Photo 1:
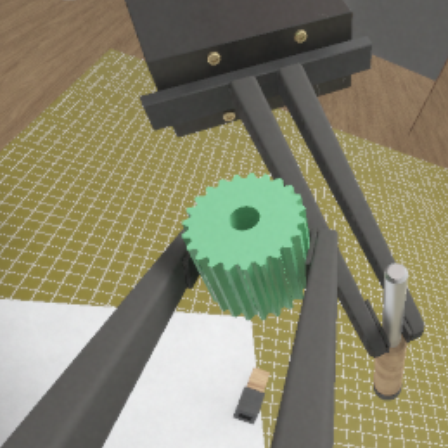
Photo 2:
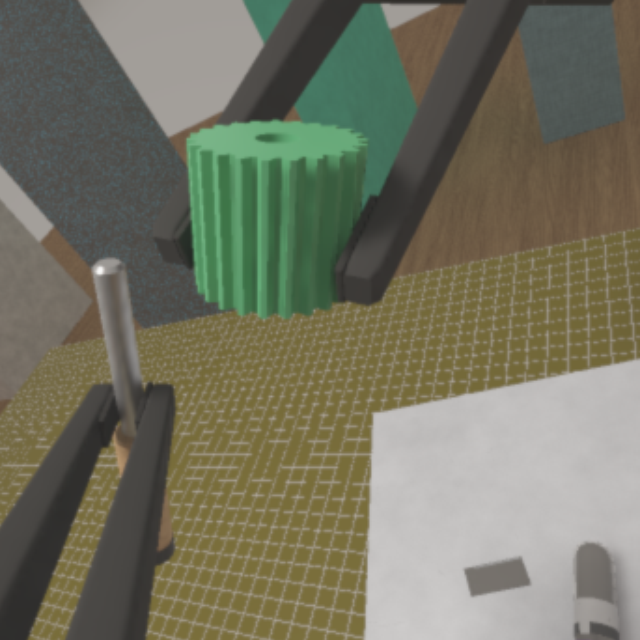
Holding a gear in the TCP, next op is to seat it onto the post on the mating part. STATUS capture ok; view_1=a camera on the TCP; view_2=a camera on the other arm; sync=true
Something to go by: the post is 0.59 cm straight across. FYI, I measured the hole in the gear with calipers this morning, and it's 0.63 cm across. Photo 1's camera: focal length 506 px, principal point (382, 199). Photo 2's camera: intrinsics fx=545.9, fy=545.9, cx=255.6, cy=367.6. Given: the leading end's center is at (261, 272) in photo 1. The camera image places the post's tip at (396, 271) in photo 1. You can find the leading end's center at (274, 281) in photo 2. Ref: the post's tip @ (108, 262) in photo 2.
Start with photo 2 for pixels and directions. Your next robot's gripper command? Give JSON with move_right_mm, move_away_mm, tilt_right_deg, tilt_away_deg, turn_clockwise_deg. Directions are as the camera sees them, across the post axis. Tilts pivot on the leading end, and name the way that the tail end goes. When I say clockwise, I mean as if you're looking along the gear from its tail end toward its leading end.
{"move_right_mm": -27.6, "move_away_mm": 16.4, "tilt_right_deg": 0, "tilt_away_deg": 0, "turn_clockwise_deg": 0}
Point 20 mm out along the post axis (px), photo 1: (400, 223)
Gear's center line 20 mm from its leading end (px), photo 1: (245, 222)
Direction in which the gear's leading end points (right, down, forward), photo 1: [-0.02, 0.63, 0.78]
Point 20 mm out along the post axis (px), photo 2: (88, 146)
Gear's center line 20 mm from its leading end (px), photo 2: (276, 148)
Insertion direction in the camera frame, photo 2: [0.00, 0.82, 0.57]
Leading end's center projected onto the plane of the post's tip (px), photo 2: (273, 294)
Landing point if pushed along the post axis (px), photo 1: (263, 277)
